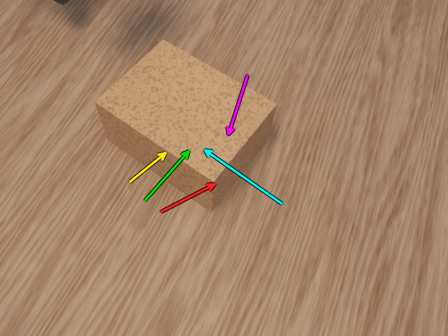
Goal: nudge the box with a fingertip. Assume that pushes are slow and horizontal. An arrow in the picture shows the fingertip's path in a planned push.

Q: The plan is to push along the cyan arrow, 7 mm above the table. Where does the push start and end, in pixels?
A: From (281, 203) to (205, 150)

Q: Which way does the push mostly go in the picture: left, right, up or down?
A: left

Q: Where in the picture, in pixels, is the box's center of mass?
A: (186, 123)

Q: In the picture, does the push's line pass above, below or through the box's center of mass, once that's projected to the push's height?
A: Through it

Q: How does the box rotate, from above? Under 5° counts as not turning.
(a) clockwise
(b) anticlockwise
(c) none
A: c
